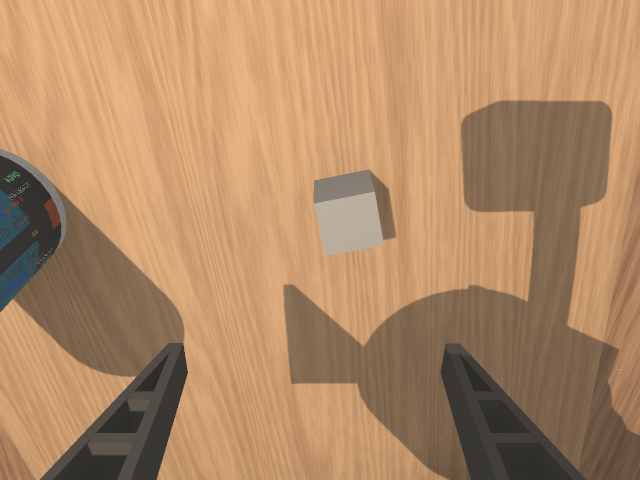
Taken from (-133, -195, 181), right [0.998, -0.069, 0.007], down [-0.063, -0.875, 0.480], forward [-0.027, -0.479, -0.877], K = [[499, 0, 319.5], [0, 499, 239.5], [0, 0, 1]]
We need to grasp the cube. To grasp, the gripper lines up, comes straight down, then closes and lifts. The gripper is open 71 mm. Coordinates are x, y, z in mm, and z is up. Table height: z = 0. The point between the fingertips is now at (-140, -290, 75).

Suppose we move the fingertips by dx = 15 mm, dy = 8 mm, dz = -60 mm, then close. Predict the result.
It's held firmly, and lifts cleanly.

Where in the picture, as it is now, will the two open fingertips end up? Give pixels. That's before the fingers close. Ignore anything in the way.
(257, 230) and (447, 230)

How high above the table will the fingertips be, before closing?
16 mm
